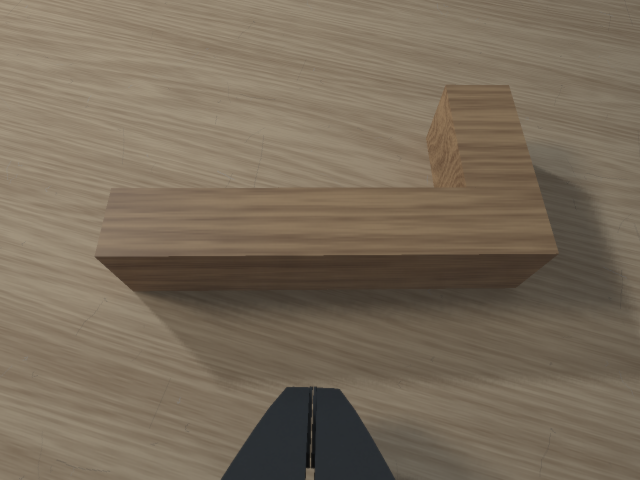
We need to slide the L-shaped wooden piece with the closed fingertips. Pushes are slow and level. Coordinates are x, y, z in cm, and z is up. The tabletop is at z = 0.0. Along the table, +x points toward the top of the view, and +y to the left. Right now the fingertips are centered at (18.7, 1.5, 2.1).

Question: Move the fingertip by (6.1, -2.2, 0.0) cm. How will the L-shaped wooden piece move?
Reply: It slides along with almost no turn.

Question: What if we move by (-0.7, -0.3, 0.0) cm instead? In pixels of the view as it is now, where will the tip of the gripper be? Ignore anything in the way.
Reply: (325, 421)
